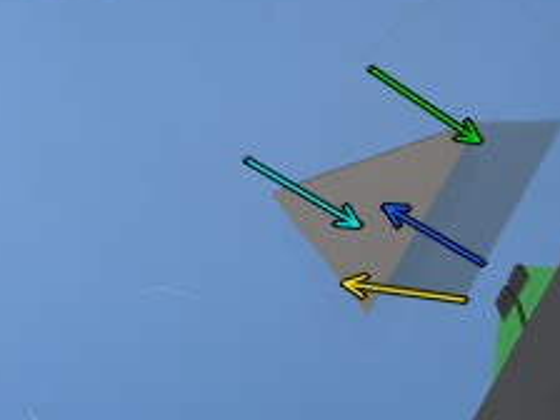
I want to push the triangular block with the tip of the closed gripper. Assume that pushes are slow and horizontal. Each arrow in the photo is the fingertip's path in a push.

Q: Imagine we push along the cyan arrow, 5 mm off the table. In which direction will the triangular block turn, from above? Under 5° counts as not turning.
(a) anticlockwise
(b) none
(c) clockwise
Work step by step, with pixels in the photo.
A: The push goes from (247, 160) to (358, 225).
In the photo, it goes mostly right.
The center of mass is at (375, 204).
The push's line passes below the center of mass.
Pushing right, below the center of mass, turns it counterclockwise.
Answer: a
